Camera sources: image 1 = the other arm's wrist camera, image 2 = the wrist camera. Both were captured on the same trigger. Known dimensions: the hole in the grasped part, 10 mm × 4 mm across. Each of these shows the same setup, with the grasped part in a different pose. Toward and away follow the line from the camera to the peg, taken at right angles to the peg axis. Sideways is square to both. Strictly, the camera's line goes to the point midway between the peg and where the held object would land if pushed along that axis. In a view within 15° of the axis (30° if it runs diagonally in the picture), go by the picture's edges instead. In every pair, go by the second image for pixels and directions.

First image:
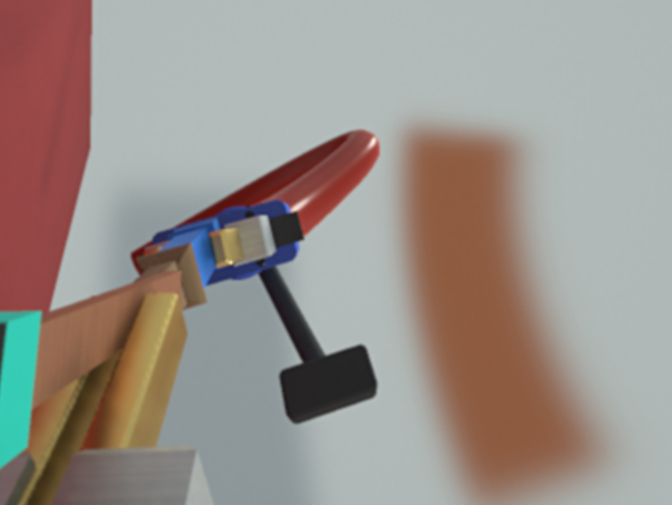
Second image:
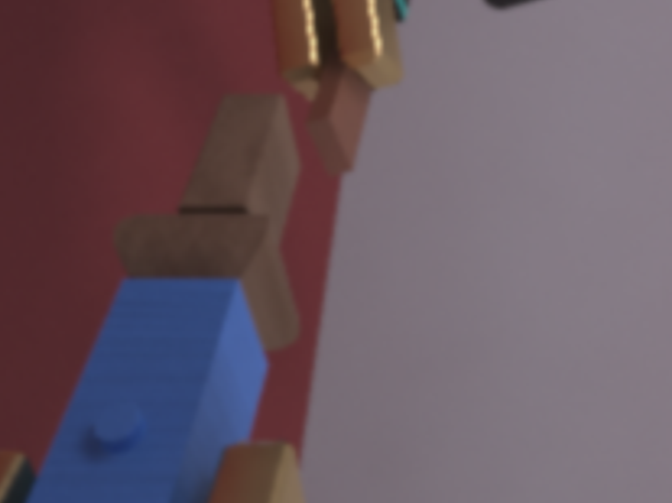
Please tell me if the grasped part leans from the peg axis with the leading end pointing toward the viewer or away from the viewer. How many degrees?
toward, 10.7 degrees
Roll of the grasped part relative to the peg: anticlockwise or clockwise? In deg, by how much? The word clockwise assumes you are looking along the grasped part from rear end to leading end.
clockwise, 14.4 degrees
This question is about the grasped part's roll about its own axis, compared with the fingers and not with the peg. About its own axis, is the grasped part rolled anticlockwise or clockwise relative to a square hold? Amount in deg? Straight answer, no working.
anticlockwise, 0.2 degrees

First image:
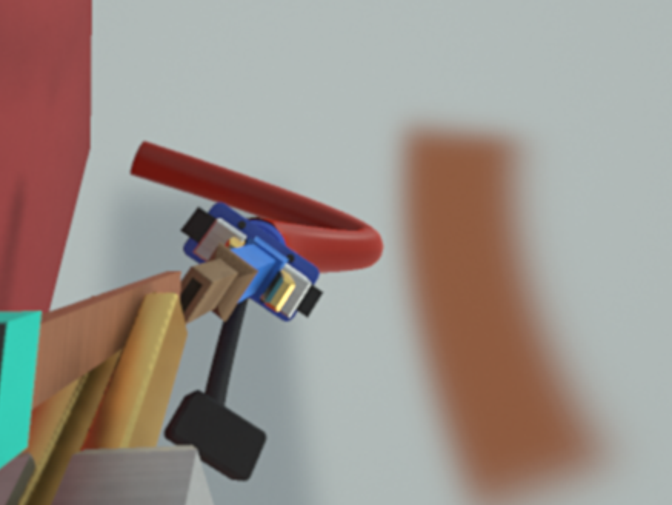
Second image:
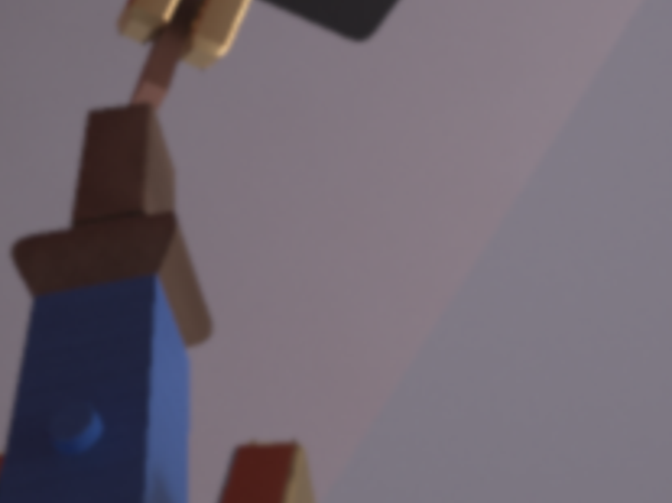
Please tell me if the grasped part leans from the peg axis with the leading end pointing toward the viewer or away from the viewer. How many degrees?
toward, 1.3 degrees
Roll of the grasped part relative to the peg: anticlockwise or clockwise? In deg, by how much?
anticlockwise, 35.0 degrees
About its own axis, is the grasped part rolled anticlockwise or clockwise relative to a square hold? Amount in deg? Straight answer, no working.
clockwise, 1.2 degrees

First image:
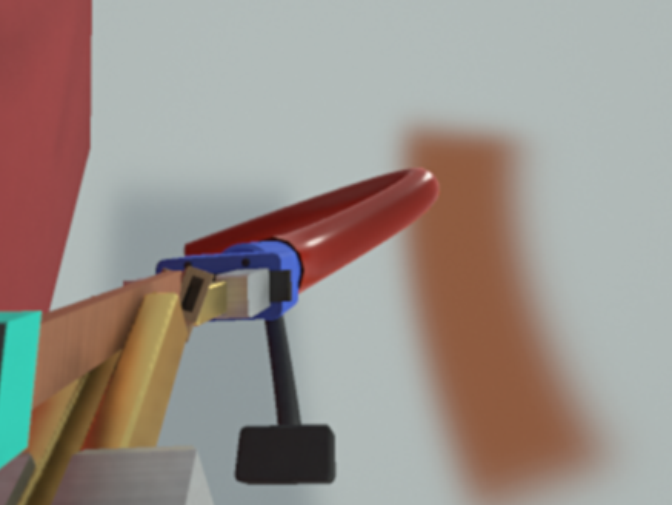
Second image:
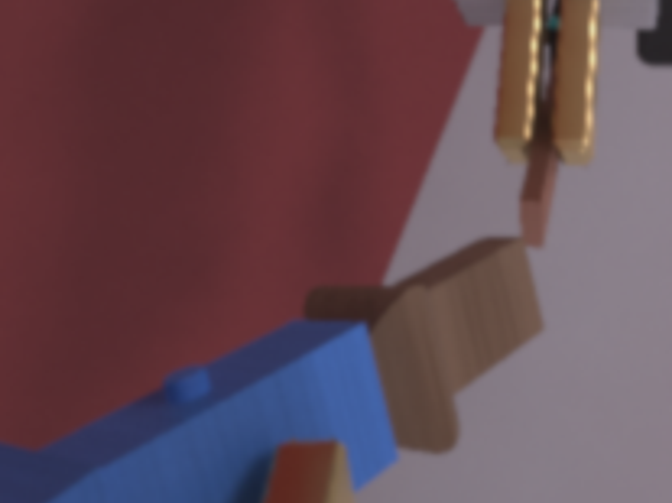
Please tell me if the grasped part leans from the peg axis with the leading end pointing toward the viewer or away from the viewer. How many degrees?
away, 10.7 degrees
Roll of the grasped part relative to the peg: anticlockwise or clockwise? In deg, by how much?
anticlockwise, 19.1 degrees
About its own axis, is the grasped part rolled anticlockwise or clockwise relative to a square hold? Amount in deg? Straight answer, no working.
anticlockwise, 14.5 degrees

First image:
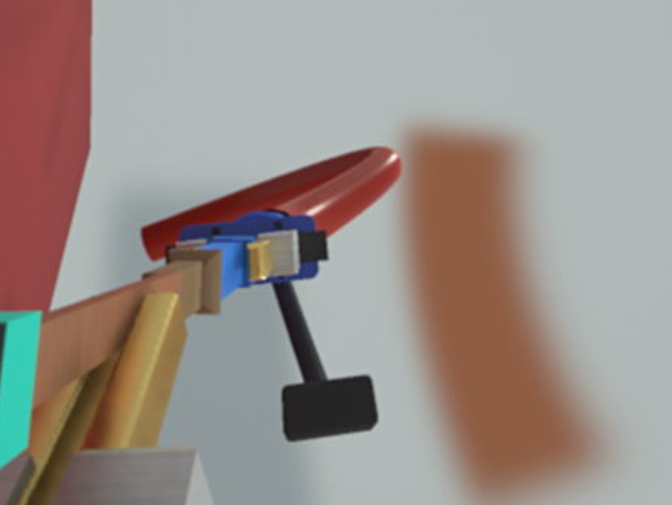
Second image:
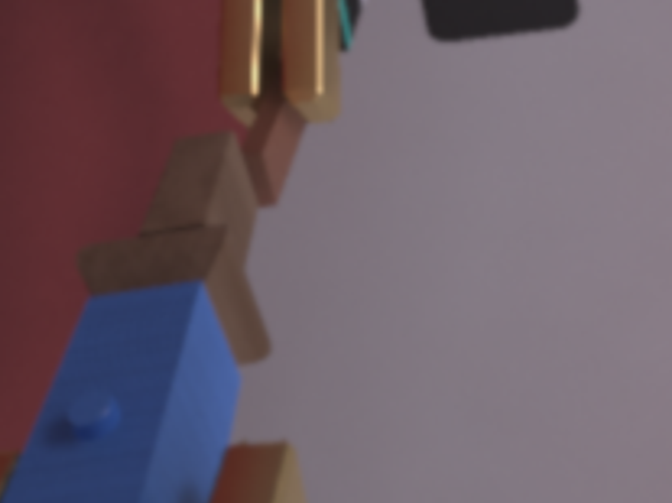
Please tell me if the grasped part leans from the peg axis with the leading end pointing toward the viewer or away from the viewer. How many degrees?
0.0 degrees
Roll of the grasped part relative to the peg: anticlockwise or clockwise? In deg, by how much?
anticlockwise, 1.2 degrees
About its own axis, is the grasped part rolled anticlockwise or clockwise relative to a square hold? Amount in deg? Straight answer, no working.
anticlockwise, 5.4 degrees

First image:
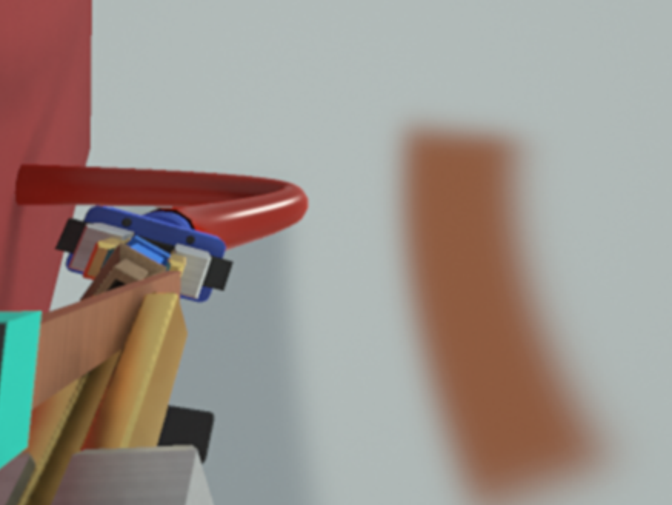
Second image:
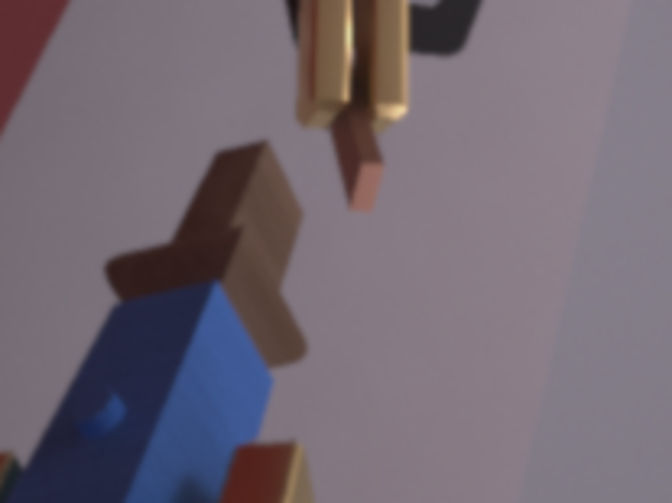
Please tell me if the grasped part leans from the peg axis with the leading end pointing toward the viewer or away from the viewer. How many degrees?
away, 4.7 degrees
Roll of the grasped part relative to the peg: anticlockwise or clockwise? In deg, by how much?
anticlockwise, 31.7 degrees
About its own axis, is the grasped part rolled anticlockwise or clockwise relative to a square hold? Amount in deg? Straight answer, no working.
anticlockwise, 14.2 degrees
